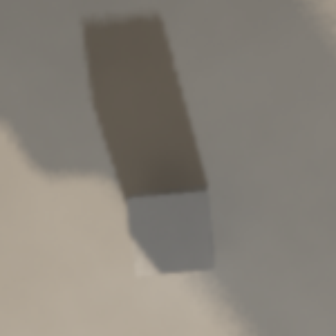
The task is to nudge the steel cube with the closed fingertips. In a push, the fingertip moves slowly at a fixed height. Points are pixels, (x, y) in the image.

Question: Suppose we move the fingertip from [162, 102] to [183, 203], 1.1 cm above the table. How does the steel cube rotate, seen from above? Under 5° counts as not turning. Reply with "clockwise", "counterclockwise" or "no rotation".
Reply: clockwise
